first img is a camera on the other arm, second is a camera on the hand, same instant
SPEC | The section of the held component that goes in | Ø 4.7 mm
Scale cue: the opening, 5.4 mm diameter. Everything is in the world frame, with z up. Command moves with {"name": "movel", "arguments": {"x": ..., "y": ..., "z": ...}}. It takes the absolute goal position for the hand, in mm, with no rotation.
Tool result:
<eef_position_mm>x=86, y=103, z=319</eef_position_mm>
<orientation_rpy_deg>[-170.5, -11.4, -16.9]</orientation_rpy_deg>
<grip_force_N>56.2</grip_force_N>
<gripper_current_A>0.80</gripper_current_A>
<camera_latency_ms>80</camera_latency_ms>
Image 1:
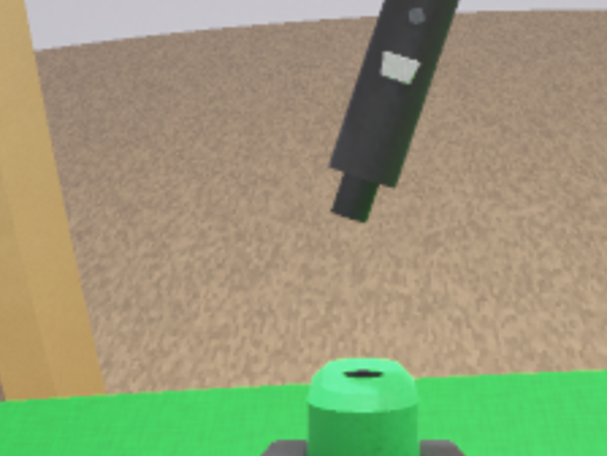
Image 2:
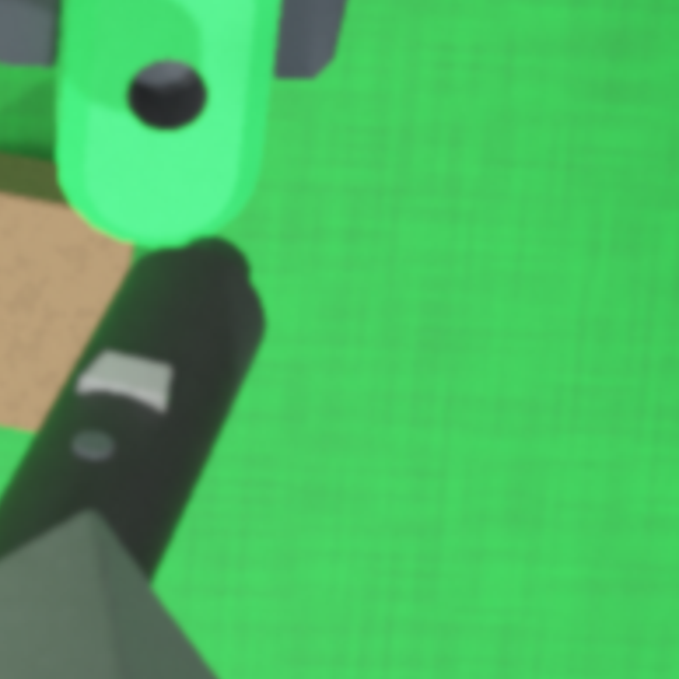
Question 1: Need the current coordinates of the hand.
x=86, y=103, z=319
